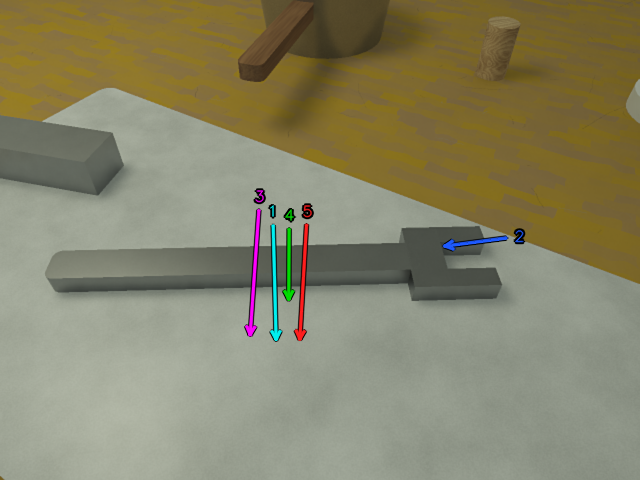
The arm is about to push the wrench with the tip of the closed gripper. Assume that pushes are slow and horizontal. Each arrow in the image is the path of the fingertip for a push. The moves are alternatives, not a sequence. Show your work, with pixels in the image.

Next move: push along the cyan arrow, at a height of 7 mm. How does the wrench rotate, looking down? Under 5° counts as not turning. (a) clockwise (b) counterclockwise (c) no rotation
Center of mass: (293, 265)
Path: (273, 225) to (276, 339)
Looking along the push, its line passes 12 mm right of the center of mass.
Pushing on the right turns it counterclockwise.
Answer: b

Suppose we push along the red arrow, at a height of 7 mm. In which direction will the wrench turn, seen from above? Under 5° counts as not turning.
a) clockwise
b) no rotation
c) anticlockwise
Center of mass: (293, 265)
Path: (306, 225) to (299, 339)
Looking along the push, its line passes 6 mm left of the center of mass.
Pushing on the left turns it clockwise.
Answer: a
